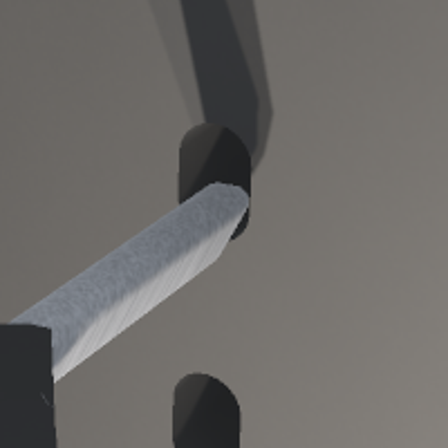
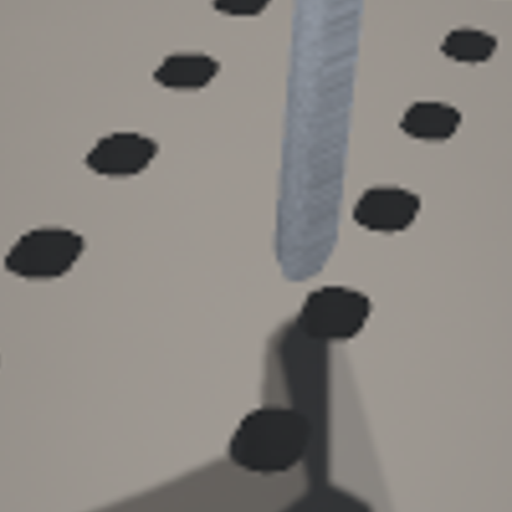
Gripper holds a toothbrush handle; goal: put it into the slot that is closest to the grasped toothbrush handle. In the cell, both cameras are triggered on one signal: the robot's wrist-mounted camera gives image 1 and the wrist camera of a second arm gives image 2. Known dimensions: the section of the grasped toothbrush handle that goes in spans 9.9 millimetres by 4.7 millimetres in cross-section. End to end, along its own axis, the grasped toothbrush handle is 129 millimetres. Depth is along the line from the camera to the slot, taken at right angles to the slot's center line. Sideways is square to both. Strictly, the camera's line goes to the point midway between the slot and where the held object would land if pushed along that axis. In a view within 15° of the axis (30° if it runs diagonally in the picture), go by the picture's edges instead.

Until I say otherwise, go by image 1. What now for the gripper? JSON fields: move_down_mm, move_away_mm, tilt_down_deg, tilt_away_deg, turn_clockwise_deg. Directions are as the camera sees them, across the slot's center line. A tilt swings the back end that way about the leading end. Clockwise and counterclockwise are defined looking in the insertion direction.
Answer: {"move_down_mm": -3.2, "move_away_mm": 3.0, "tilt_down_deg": 2, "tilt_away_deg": -1, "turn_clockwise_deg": -25}

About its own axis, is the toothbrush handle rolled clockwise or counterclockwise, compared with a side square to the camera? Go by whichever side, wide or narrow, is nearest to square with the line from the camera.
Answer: counterclockwise
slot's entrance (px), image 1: (214, 183)
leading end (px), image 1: (230, 209)
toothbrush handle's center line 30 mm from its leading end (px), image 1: (69, 326)
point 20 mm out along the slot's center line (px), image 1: (120, 256)
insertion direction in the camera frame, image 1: [0.55, -0.36, 0.76]
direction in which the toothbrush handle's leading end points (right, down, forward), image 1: [0.58, -0.34, 0.74]
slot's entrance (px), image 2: (334, 313)
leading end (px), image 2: (303, 272)
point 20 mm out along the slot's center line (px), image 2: (344, 169)
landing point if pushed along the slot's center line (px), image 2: (301, 306)
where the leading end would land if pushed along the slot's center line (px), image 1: (251, 192)
